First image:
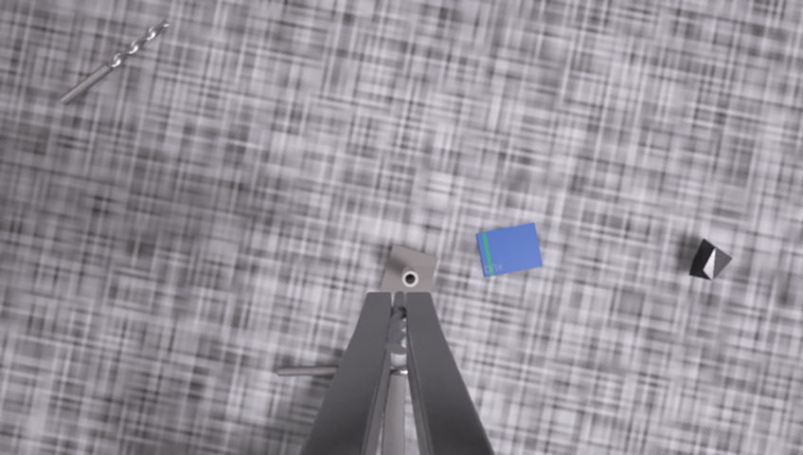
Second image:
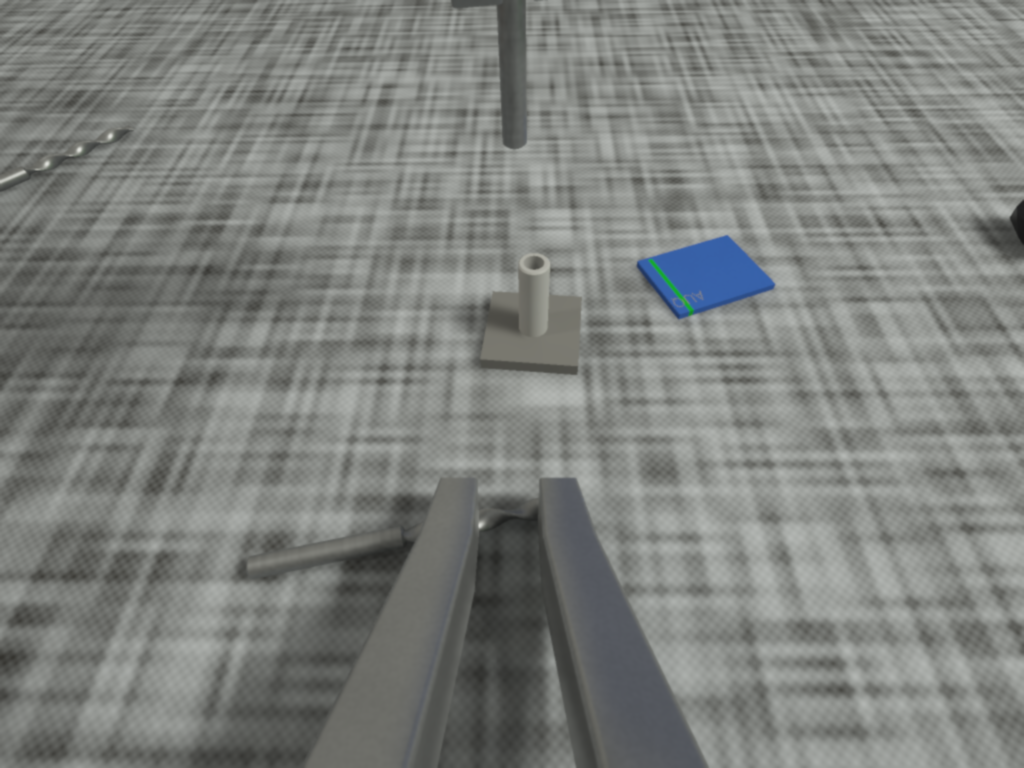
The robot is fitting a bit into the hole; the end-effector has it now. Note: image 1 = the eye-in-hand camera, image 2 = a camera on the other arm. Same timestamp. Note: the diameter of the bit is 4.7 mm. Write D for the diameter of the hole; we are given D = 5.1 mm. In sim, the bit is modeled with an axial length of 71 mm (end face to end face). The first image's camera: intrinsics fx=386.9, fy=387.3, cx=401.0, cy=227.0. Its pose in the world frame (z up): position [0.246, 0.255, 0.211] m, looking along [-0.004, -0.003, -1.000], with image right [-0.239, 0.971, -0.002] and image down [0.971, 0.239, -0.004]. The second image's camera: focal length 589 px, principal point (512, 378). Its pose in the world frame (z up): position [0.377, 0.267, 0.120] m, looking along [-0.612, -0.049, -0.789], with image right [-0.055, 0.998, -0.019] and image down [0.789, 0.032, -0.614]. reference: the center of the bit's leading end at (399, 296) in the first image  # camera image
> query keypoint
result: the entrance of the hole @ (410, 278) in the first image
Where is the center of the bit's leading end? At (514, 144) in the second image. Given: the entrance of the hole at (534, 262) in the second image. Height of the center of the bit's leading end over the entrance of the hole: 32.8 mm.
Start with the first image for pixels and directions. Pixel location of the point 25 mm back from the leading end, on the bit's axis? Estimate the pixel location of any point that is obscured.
(399, 308)
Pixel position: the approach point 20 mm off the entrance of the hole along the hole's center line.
(411, 285)
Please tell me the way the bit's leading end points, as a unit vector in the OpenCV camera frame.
[0.01, 0.03, 1.00]
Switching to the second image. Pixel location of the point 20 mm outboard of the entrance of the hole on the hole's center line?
(534, 190)
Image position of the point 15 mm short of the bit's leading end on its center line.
(512, 62)
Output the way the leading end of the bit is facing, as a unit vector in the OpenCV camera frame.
[0.03, 0.63, 0.78]
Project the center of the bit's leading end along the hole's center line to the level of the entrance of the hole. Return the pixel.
(517, 273)
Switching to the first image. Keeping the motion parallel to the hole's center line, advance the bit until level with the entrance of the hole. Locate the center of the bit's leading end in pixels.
(400, 284)
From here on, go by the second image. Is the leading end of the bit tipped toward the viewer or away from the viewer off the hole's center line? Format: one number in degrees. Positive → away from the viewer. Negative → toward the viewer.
-1.1
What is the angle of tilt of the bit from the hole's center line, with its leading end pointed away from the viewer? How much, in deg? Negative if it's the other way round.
-1.1
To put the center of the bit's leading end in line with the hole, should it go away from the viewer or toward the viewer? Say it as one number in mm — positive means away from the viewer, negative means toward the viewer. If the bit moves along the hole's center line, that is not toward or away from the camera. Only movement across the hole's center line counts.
3.7
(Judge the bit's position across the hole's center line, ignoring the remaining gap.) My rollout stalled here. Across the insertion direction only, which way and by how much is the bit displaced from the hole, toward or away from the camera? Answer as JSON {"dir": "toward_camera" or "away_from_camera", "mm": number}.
{"dir": "toward_camera", "mm": 3.7}
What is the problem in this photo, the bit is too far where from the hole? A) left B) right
A
